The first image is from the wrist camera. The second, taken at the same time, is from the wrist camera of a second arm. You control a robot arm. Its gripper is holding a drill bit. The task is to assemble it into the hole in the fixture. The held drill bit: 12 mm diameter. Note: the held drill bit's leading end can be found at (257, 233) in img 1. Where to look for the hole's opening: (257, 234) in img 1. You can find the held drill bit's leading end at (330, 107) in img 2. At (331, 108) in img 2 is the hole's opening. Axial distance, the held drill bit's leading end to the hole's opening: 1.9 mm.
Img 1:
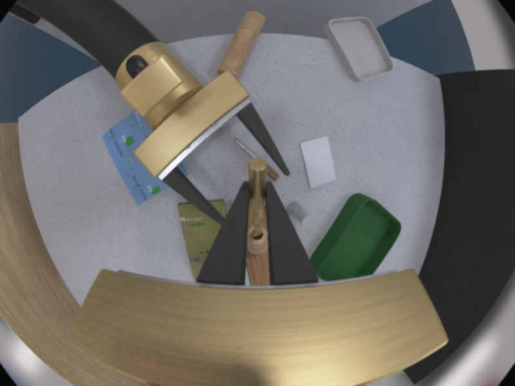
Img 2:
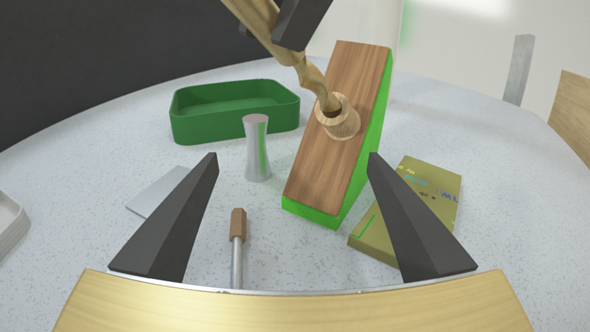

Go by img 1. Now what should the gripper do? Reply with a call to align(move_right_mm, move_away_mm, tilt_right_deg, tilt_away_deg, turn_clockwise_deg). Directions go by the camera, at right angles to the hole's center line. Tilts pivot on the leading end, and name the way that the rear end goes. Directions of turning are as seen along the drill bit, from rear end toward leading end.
align(0.0, -0.2, 0, 0, 0)
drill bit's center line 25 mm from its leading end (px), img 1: (257, 222)
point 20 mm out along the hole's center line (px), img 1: (257, 225)
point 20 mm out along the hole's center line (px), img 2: (321, 94)
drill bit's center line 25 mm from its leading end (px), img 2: (317, 88)
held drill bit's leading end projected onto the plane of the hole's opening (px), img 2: (331, 108)
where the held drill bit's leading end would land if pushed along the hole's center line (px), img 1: (257, 234)
